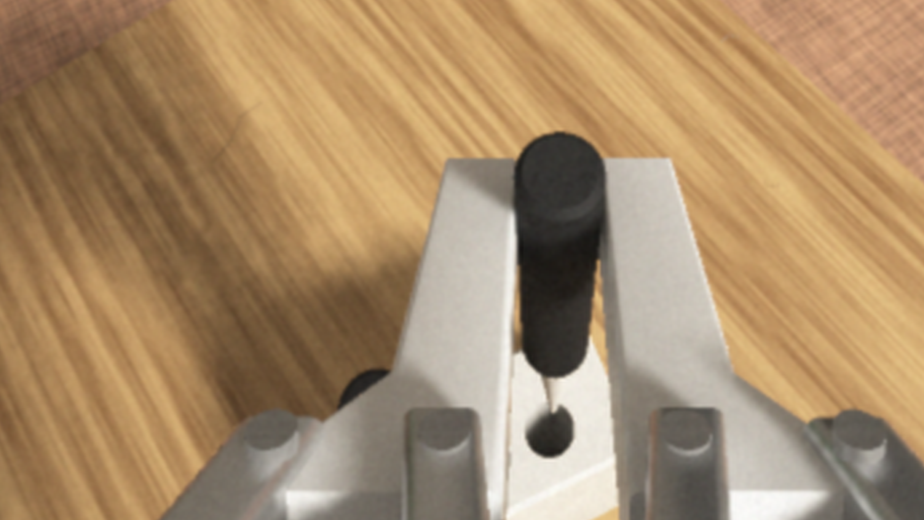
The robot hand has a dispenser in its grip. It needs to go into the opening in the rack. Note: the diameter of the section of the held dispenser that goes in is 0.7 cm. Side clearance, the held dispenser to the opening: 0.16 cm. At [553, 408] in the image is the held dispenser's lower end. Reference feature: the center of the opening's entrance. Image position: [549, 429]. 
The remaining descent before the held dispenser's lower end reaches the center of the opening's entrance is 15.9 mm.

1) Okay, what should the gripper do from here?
It's lined up and straight, so push it straight in.
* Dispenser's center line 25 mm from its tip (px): [554, 370]
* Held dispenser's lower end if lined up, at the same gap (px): [549, 409]
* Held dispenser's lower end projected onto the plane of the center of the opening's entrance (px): [552, 428]
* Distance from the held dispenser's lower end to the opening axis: 0.6 mm
